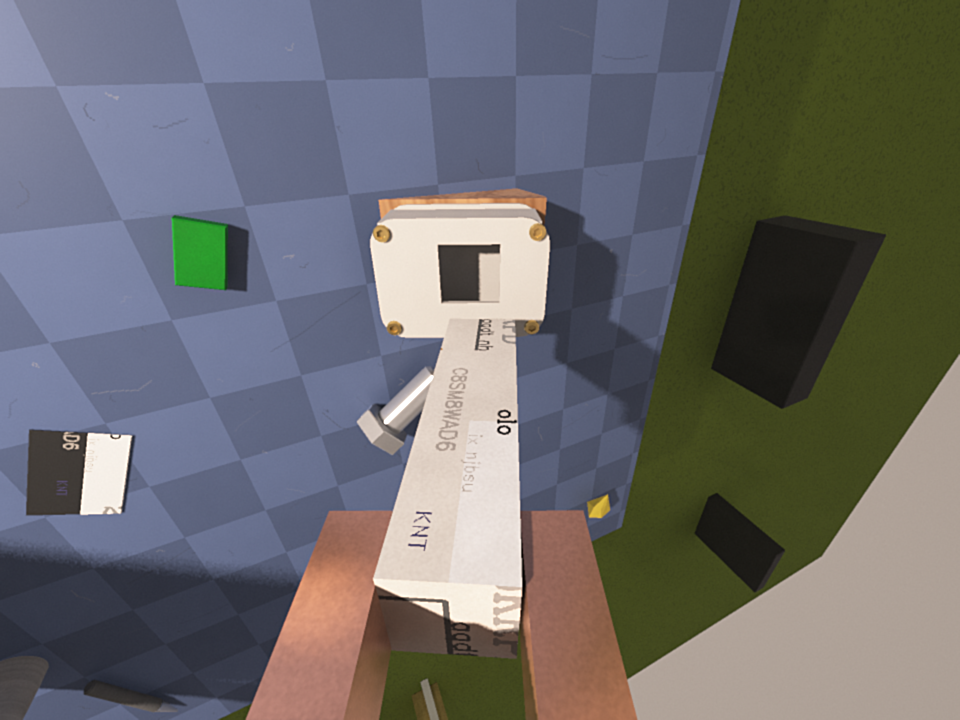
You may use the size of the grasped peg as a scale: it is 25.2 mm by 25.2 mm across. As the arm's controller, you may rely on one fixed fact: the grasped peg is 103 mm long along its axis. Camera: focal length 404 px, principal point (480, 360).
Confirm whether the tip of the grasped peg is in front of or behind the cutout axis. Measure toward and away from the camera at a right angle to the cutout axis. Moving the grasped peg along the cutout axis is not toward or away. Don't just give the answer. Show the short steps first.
Tip at (482, 347), cutout at (469, 274)
Gap along the axis ≈ 25.6 mm
Pushed straight in, it lands at (482, 320)
Its miss has a component of 44.5 px away from the viewer
Scale that way ≈ 2.11 px/mm
Offset = 44.5 / 2.11 = 21.1 mm
Answer: Behind
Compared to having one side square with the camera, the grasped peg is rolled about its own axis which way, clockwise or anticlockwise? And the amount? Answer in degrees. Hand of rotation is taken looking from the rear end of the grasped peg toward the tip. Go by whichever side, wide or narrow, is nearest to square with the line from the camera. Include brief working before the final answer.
Across its tip, its midline runs from (451, 346) to (513, 348)
Square to the camera, that would run from (451, 343) to (513, 351)
So it's rolled about 6° anticlockwise
Answer: 6° anticlockwise
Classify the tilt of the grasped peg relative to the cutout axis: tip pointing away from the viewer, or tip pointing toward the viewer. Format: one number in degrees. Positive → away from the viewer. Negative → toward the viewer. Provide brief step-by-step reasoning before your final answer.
If it were straight, the grasped peg would be seen about 29° from end-on
It's seen about 30° from end-on
Its rear end leans 30 - 29 = 1° away from the viewer, so its tip points toward the viewer
Answer: -1
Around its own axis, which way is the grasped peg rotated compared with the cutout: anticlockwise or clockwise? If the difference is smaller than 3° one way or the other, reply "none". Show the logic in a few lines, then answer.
Across its tip, its midline runs from (451, 346) to (513, 348)
Matched to the cutout, that would run from (451, 346) to (513, 348)
So it's rolled about 0°
Answer: none
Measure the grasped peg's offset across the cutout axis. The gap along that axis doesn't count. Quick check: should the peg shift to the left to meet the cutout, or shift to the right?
It should shift to the left.
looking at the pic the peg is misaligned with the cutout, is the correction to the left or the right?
to the left
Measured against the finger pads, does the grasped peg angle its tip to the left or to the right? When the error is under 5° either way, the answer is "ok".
ok
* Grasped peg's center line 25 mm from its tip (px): (478, 382)
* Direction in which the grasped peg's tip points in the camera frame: [0.06, -0.52, 0.85]
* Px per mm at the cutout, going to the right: 2.3
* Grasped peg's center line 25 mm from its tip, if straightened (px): (482, 382)
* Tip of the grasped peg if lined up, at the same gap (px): (467, 297)
